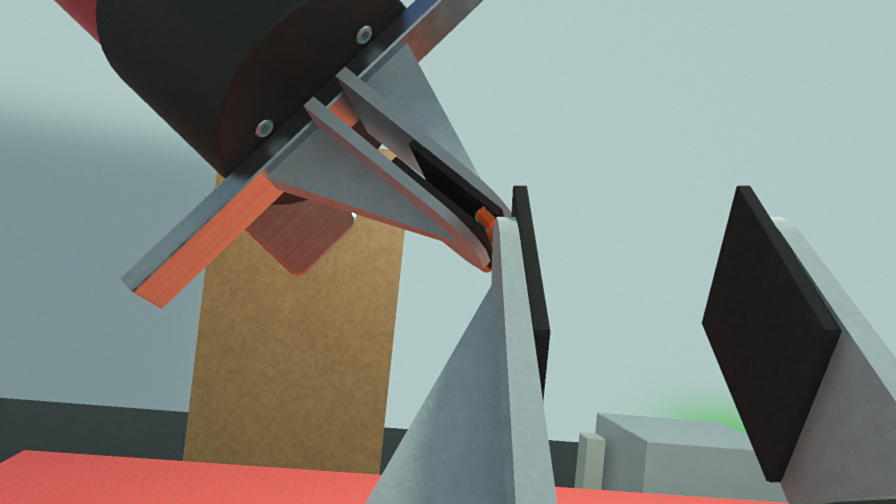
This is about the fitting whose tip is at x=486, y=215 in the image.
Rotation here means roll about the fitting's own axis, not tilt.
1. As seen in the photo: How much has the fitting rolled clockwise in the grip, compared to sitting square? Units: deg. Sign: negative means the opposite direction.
6
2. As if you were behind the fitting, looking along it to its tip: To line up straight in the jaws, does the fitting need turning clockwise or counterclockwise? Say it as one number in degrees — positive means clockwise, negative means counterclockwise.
6
